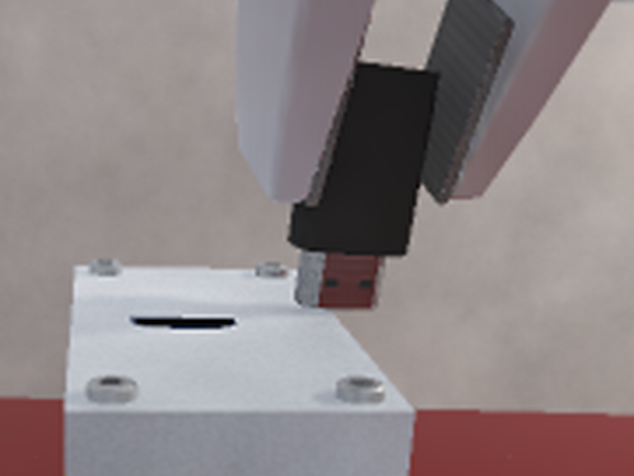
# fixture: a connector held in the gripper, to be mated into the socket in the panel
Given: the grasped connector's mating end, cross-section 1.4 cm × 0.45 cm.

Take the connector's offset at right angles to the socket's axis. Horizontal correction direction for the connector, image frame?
left
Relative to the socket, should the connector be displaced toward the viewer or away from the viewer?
Toward the viewer
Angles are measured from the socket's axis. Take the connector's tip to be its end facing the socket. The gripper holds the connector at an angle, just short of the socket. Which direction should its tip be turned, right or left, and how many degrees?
Right, 5 degrees
